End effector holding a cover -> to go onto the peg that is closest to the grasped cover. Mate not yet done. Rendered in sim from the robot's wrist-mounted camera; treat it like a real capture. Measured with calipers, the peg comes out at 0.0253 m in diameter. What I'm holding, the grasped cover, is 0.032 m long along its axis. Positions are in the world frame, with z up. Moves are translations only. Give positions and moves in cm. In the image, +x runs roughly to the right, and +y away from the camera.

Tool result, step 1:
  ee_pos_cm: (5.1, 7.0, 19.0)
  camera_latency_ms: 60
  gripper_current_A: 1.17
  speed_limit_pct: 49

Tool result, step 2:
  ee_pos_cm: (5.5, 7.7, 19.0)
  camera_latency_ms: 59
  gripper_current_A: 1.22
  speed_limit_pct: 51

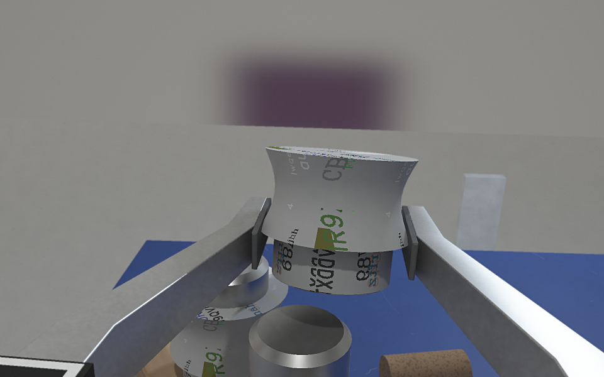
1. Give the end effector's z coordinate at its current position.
19.0 cm
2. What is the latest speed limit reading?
51%
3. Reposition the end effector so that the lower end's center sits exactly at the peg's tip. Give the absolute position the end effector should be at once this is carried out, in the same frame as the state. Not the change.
(4.7, 6.8, 18.0)
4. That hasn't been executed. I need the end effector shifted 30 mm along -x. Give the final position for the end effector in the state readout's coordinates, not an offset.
(2.5, 7.7, 19.0)
